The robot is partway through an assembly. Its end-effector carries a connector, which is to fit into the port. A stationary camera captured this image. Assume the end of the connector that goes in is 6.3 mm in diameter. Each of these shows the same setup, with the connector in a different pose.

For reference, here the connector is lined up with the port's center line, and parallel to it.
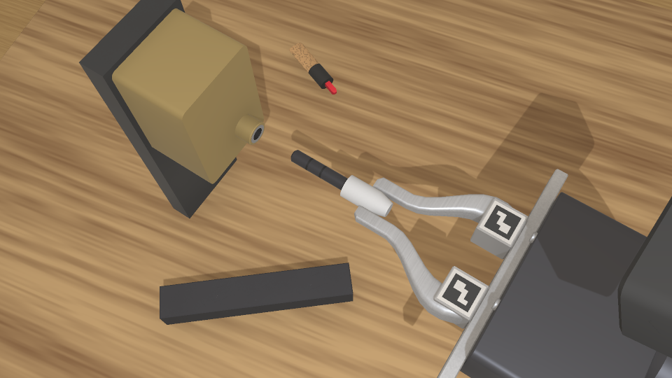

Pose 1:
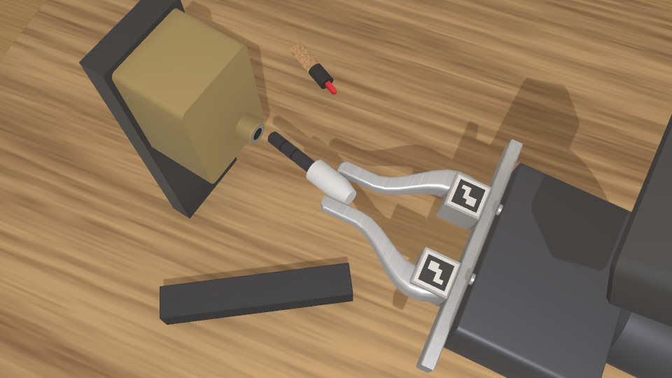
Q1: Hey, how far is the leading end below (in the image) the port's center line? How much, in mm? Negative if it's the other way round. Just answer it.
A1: -2.4

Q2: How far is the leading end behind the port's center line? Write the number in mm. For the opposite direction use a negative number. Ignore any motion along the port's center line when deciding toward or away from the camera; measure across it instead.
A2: +1.1
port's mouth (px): (257, 134)

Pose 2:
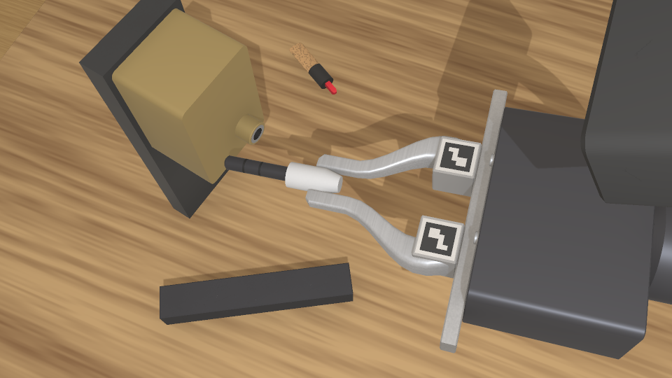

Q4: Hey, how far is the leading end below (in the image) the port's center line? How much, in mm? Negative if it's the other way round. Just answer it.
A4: +18.5

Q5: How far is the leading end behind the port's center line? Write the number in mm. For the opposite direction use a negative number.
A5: -23.4
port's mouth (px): (257, 134)

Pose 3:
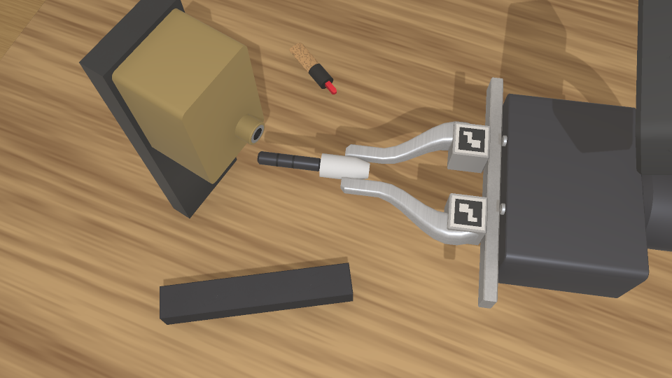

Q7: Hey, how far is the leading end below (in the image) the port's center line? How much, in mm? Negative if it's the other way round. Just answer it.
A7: +9.5

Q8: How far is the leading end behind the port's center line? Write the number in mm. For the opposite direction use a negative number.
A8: -3.1
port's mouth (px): (257, 134)

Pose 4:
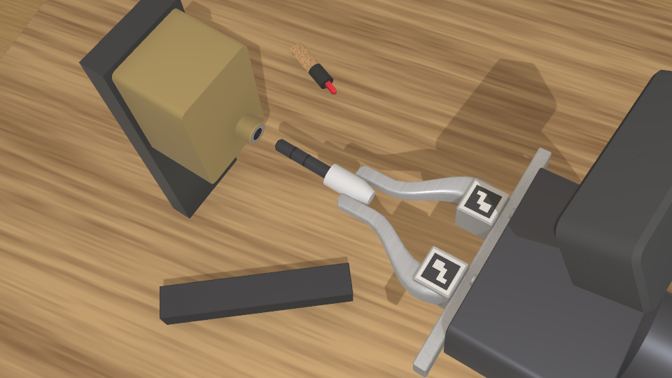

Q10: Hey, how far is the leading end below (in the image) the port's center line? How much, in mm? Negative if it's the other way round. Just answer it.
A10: -0.8

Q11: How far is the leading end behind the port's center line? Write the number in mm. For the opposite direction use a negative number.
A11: +1.2
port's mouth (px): (257, 134)

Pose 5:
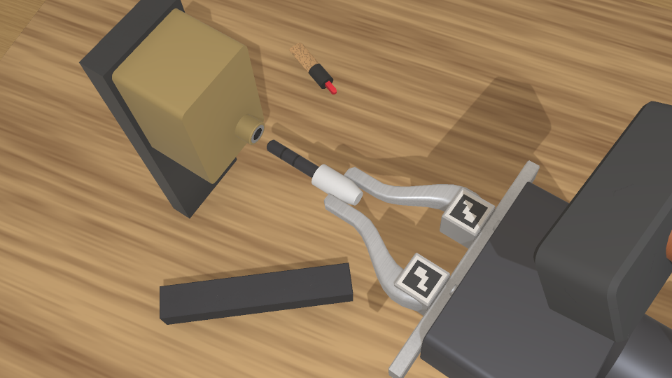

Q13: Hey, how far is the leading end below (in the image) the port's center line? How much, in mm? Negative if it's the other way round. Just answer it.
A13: +1.5

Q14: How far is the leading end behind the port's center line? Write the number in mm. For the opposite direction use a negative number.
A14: +4.0
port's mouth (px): (257, 134)

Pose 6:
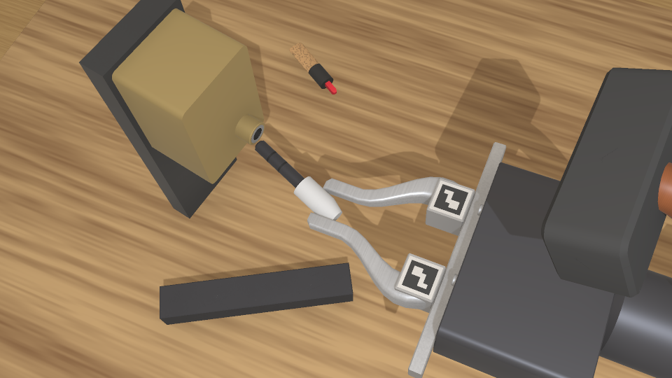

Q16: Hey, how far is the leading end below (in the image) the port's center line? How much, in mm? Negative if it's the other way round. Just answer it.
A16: +4.1

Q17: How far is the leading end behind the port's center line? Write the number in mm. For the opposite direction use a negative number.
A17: +1.5
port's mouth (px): (257, 134)

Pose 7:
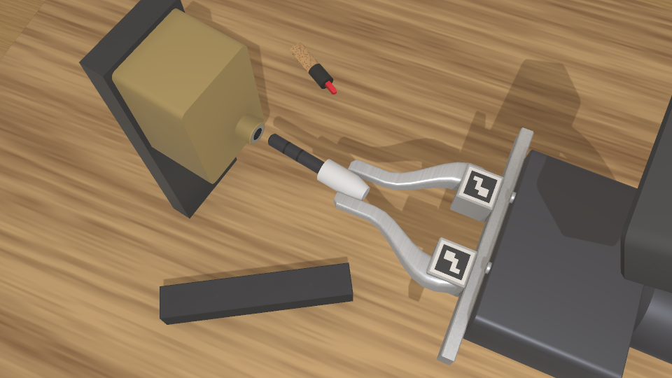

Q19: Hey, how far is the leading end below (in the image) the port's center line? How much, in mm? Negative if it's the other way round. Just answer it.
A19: -1.3

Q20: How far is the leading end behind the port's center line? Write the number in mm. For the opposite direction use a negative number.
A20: -4.6
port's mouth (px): (257, 134)
